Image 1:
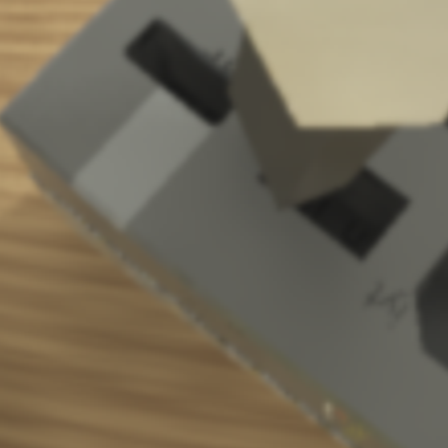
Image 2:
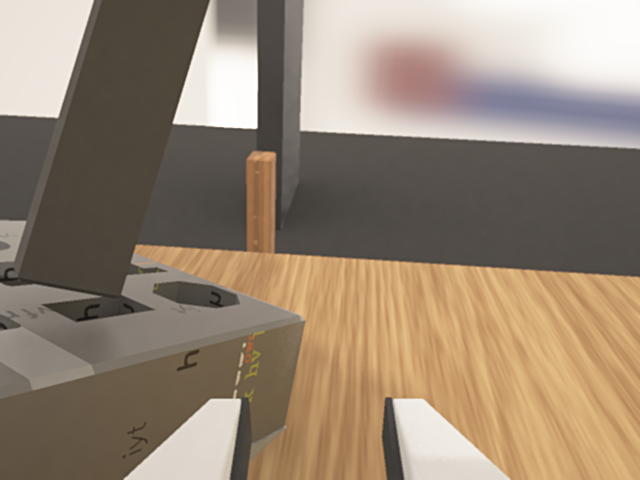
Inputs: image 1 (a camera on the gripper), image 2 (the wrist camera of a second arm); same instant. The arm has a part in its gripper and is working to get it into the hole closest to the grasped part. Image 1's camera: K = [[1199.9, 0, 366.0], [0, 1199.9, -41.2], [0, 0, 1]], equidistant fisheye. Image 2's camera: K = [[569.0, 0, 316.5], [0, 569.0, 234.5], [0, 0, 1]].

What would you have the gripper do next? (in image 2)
Tilt the part's rear end 8 deg left and 5 deg towards the camera, pivoting on its tip. Roll it 27 deg counterclockwise, as seen from its rear end. Move the part 9.7 mm right and 7.5 mm away from the camera. Then slide it straight in.
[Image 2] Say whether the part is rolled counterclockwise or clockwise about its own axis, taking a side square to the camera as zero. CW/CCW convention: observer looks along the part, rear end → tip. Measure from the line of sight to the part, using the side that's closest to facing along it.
Counterclockwise
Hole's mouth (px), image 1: (333, 189)
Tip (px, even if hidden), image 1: (285, 139)
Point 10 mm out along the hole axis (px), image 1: (335, 174)
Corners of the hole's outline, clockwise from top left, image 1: (306, 119), (412, 201), (362, 262), (255, 177)
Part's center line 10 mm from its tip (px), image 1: (291, 128)
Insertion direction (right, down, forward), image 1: [-0.06, 0.46, 0.89]
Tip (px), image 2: (65, 285)
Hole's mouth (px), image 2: (100, 307)
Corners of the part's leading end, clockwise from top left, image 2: (16, 271), (104, 288), (113, 298), (21, 281)
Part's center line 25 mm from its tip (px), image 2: (93, 195)
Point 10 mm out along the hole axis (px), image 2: (106, 273)
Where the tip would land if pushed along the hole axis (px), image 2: (61, 312)
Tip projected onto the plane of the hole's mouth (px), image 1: (286, 151)
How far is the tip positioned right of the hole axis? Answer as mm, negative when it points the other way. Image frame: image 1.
-9.7
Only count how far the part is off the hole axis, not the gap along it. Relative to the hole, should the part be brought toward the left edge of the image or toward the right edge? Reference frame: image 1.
It should be brought toward the right edge.
